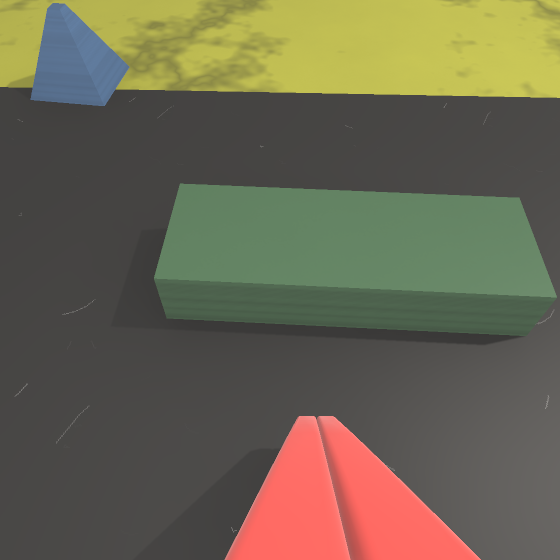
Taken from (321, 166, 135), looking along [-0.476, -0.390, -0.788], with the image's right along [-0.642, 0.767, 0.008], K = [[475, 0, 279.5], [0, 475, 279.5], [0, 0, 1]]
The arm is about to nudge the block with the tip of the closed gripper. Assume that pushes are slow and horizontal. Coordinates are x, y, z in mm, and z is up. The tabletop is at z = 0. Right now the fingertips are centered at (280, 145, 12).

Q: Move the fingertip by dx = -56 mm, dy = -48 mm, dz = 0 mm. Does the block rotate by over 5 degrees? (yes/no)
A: yes

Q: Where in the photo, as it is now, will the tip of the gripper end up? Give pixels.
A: (305, 229)

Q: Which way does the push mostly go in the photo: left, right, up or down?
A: up

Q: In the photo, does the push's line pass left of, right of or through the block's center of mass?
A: Left of it
